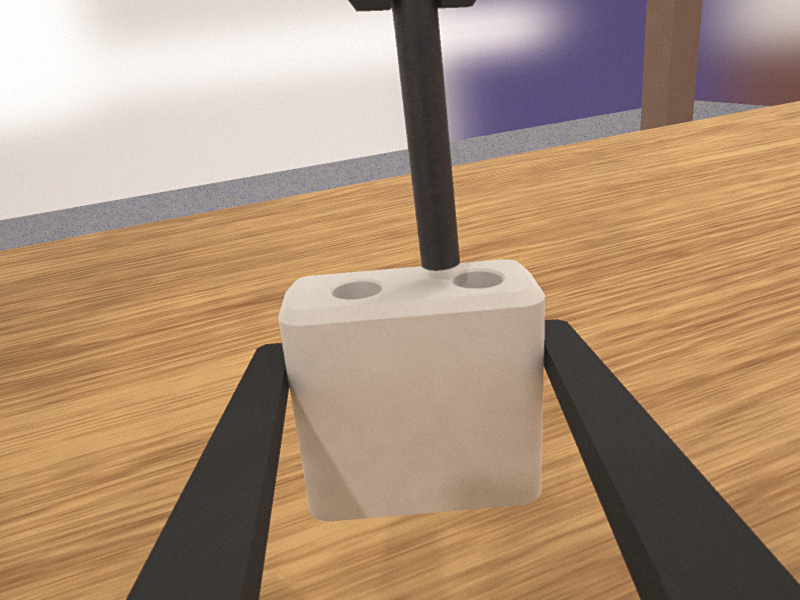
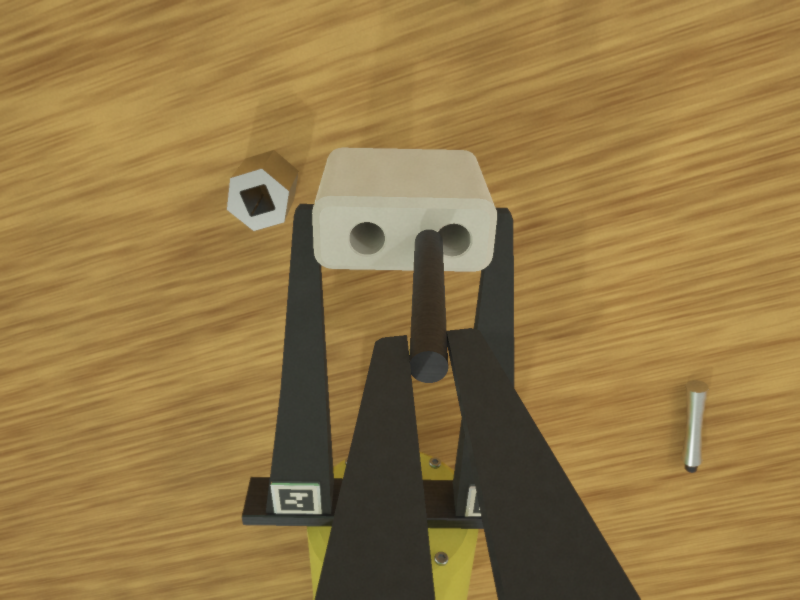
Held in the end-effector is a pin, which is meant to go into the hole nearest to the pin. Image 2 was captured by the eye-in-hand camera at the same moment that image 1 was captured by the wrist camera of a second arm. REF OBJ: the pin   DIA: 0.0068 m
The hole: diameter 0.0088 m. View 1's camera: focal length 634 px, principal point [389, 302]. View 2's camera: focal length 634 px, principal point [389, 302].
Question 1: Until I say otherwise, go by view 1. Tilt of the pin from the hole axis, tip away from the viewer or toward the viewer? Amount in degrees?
1 degree away
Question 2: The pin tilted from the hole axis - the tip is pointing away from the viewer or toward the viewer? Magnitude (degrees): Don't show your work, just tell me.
1 degree away
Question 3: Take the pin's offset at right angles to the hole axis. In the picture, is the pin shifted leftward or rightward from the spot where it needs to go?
It's shifted leftward.
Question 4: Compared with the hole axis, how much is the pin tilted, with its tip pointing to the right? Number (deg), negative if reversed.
3
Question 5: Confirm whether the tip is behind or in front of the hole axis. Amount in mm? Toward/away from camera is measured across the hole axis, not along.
0.1 mm behind
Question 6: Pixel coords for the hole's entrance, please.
[477, 278]
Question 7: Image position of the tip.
[440, 263]
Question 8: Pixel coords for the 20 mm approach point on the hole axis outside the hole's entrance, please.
[474, 164]
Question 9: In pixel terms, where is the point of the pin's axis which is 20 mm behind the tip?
[429, 148]
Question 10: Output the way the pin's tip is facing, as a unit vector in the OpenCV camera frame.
[0.13, 0.91, 0.40]
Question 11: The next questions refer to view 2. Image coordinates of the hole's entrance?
[453, 240]
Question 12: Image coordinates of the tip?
[428, 242]
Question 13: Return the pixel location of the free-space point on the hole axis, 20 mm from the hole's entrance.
[460, 278]
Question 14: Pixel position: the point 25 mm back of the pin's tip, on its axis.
[428, 293]
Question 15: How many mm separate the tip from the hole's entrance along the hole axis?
3.0 mm
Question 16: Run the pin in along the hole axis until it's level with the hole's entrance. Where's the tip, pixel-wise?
[428, 237]
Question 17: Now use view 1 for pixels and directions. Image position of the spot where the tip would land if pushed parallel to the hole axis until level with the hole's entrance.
[441, 279]
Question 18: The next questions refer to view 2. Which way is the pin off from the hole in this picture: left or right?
left
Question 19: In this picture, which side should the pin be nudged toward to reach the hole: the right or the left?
It should be nudged toward the right.
